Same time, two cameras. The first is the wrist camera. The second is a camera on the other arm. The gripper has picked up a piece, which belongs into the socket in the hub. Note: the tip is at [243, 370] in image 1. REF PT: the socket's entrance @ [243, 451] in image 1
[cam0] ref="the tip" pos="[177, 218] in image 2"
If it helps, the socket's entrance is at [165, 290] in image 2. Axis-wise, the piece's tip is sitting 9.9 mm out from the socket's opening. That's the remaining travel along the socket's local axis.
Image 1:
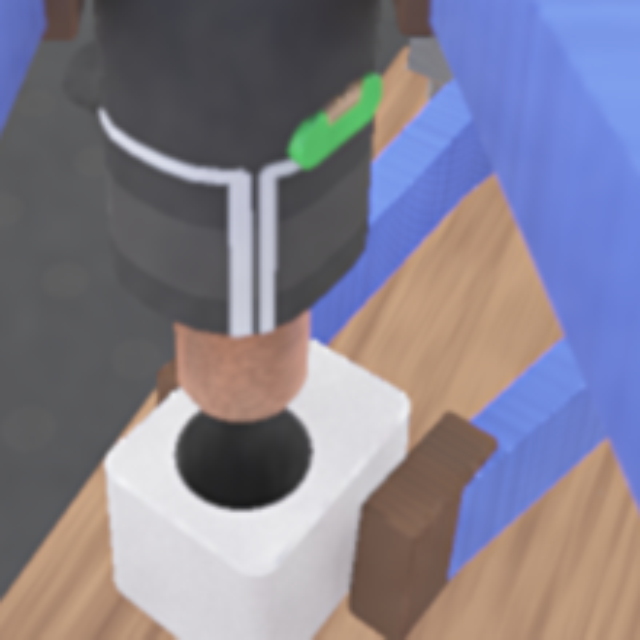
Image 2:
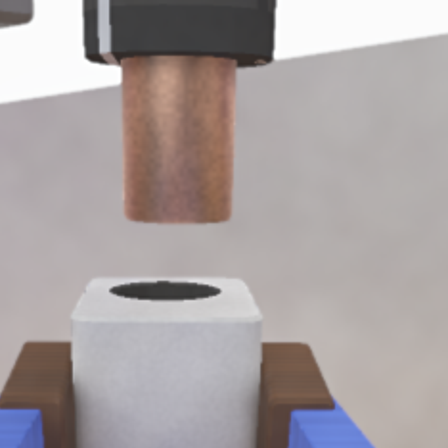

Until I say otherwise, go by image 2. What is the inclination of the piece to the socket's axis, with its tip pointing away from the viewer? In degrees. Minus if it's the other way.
0

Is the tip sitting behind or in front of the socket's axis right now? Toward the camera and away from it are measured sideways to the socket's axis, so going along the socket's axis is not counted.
In front

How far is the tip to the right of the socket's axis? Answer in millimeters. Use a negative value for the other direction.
1.7

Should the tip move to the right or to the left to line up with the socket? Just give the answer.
Left
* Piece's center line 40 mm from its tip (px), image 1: [240, 70]
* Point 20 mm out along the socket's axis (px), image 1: [242, 320]
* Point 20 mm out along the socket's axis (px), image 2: [165, 137]
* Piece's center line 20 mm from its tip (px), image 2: [178, 52]
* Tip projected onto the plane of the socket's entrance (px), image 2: [177, 292]
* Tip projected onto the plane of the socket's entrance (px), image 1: [243, 432]
